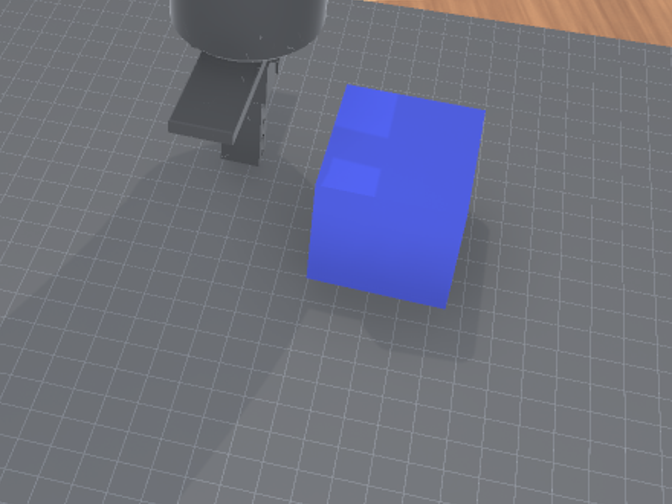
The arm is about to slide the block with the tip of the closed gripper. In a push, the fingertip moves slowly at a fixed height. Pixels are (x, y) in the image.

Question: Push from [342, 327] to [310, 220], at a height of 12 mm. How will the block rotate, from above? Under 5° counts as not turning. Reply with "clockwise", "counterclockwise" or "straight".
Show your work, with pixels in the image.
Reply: In the image, it goes mostly up.
The center of mass is at [395, 194]. Projected to the push's height, it's at [391, 219].
The push's line passes left of the center of mass.
Pushing up, left of the center of mass, turns it clockwise.
Answer: clockwise
